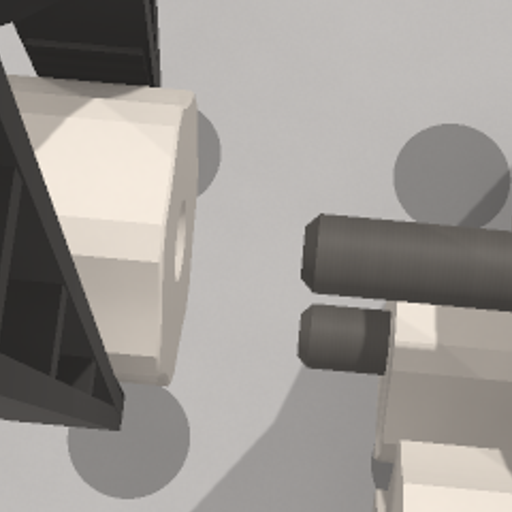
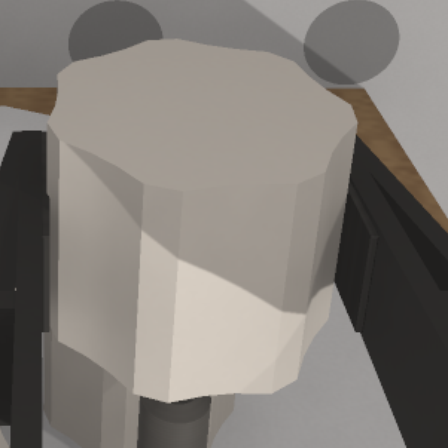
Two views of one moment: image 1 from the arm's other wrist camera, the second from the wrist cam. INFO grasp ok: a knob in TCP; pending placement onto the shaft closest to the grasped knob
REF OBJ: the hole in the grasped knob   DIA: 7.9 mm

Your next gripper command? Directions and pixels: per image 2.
It's lined up and straight, so slide it straight on.
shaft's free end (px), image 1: [303, 252]
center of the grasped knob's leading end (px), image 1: [180, 240]
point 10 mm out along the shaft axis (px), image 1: [198, 242]
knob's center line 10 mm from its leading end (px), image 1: [76, 231]
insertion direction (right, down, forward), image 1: [1.00, 0.09, -0.03]
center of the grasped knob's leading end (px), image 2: [182, 299]
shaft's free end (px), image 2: [176, 386]
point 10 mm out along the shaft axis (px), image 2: [181, 312]
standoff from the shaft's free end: 11.7 mm
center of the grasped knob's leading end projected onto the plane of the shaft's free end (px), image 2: [176, 386]
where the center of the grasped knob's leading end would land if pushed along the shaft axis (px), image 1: [303, 252]
